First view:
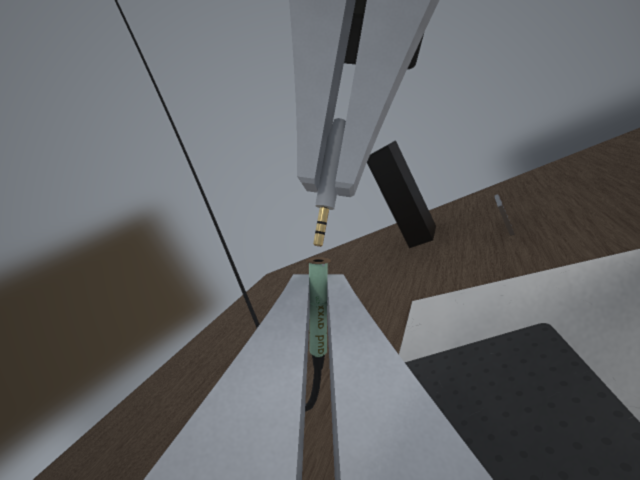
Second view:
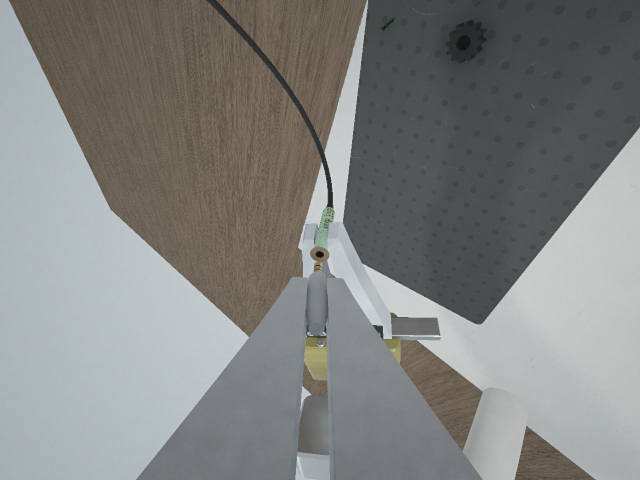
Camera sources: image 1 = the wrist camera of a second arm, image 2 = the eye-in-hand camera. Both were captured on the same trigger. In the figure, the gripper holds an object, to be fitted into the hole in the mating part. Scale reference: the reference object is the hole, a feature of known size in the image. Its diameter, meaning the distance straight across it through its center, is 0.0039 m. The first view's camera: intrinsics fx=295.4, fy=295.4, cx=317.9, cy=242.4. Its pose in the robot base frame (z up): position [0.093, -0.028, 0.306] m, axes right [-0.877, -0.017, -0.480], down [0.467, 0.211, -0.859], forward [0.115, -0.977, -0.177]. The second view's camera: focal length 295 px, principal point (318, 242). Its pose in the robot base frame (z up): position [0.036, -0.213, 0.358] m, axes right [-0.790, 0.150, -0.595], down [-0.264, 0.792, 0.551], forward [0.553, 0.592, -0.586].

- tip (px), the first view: (317, 246)
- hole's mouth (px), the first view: (318, 260)
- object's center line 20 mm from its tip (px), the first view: (327, 191)
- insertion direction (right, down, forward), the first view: [0.00, 0.98, 0.21]
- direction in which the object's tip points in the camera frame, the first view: [-0.18, 0.98, -0.08]
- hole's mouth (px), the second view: (319, 254)
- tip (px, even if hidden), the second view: (317, 264)
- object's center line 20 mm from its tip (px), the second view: (317, 286)
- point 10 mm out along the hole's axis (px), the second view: (316, 269)
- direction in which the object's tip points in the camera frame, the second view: [0.01, -0.35, 0.94]
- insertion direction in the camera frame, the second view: [0.14, -0.61, 0.78]
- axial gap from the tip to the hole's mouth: 5.6 mm
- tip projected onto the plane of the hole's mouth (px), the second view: (319, 256)
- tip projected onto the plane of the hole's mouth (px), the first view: (317, 261)
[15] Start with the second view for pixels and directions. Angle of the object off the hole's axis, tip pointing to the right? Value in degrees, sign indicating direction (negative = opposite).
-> -4
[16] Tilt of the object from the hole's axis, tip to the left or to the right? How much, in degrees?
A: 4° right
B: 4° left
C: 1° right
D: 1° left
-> B
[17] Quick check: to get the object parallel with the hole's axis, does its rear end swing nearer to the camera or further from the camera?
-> further
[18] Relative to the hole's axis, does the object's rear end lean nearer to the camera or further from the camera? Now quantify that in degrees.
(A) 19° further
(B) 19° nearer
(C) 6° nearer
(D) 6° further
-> B
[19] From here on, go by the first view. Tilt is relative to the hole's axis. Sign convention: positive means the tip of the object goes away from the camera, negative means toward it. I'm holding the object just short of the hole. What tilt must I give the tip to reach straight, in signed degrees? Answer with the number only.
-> 17
